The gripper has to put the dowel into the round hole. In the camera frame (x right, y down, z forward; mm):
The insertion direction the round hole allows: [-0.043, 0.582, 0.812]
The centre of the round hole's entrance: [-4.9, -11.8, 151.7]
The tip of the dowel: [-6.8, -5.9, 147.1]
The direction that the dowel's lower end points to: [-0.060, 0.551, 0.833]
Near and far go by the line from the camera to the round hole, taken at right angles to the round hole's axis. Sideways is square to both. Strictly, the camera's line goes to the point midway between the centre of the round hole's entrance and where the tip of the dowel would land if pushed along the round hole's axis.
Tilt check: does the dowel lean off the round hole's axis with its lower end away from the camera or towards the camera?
Away
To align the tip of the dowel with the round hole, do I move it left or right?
Right
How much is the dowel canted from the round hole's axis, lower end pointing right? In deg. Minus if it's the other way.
-1.0
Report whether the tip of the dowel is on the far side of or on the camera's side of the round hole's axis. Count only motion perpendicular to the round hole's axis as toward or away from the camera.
Camera's side
